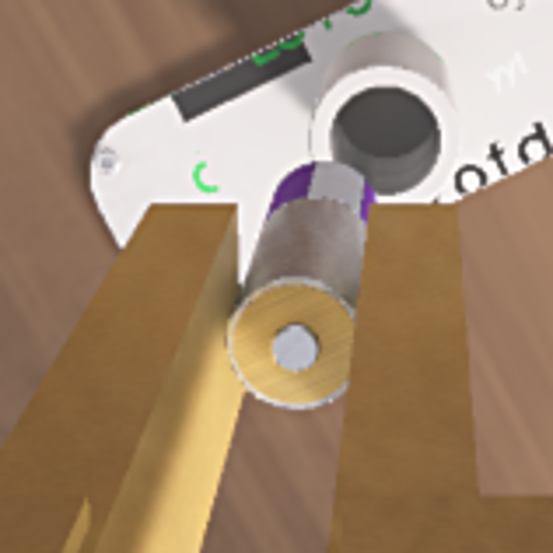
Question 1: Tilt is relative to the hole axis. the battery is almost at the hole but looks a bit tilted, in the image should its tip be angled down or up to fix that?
its tip should be angled down.
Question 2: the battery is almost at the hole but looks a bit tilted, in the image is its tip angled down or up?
its tip is angled up.
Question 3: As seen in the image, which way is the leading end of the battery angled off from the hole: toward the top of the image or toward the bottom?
top
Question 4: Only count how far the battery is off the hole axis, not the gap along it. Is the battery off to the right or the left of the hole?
It's off to the left.
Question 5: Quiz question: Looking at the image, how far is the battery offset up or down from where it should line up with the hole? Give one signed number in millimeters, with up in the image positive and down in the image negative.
-3.9 mm
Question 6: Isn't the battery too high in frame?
No
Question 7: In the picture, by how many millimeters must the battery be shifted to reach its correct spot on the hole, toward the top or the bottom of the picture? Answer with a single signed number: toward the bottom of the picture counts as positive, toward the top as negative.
-3.9 mm
